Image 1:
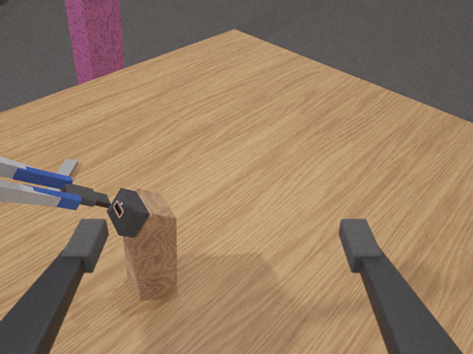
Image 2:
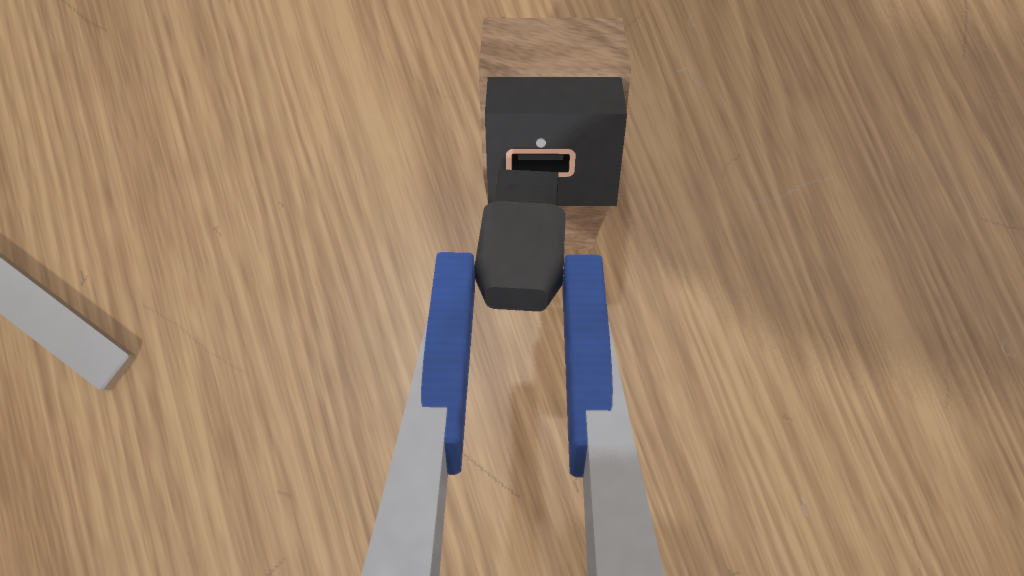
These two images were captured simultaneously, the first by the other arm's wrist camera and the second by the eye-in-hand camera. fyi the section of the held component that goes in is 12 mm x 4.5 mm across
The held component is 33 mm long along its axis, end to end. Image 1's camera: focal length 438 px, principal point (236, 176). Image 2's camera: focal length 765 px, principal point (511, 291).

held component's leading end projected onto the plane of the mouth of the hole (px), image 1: (119, 203)
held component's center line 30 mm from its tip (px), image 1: (69, 192)
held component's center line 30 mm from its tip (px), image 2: (517, 284)
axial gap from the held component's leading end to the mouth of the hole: 10.1 mm
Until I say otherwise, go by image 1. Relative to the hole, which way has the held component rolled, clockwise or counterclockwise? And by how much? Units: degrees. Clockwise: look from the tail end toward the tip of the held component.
clockwise, 0.8°
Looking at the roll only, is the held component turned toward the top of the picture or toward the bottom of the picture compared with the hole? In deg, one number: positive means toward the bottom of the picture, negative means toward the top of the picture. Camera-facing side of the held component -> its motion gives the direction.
0.8
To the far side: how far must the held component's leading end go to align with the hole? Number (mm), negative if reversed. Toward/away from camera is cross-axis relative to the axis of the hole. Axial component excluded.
-0.4
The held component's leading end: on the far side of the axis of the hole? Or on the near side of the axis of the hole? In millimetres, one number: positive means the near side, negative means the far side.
-0.4
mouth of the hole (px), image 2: (540, 162)
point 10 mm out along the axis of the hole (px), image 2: (540, 192)
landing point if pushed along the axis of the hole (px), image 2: (528, 149)
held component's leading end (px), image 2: (528, 179)
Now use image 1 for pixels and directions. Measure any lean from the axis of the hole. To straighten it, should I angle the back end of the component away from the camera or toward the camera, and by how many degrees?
Toward the camera, 2.7 degrees
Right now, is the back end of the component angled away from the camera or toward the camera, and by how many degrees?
Away from the camera, 2.7 degrees
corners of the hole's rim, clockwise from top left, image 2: (511, 153), (570, 153), (569, 172), (511, 172)
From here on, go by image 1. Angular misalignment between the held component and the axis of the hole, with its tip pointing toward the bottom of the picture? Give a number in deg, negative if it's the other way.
1.6
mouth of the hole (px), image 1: (118, 209)
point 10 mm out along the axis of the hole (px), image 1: (106, 206)
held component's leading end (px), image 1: (107, 201)
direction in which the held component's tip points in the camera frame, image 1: [0.69, 0.24, 0.68]
